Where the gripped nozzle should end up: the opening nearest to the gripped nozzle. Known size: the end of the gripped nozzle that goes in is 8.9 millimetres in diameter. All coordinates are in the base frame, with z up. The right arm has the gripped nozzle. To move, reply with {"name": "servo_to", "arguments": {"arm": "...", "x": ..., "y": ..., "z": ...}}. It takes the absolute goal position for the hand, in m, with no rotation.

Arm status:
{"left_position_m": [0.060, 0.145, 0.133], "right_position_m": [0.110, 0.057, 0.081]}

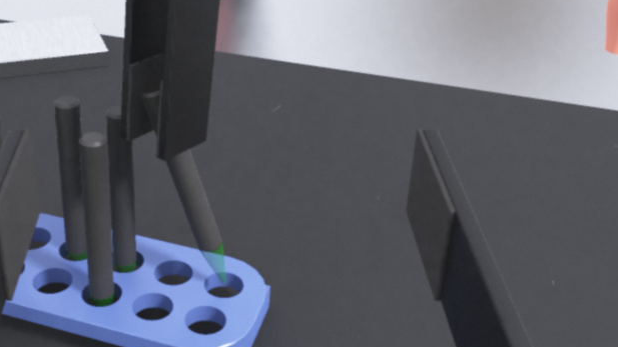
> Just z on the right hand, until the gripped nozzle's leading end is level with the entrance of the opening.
{"name": "servo_to", "arguments": {"arm": "right", "x": 0.110, "y": 0.057, "z": 0.078}}
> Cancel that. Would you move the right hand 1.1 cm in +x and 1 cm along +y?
{"name": "servo_to", "arguments": {"arm": "right", "x": 0.121, "y": 0.067, "z": 0.081}}
